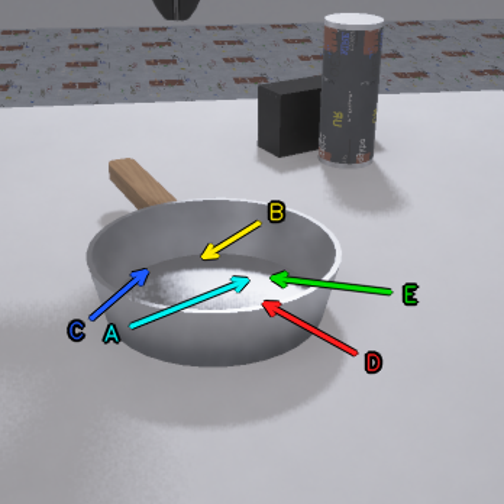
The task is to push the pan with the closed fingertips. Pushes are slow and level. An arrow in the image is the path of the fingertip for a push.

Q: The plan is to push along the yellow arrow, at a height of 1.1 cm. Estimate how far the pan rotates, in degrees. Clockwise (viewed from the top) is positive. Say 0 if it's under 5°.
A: -16
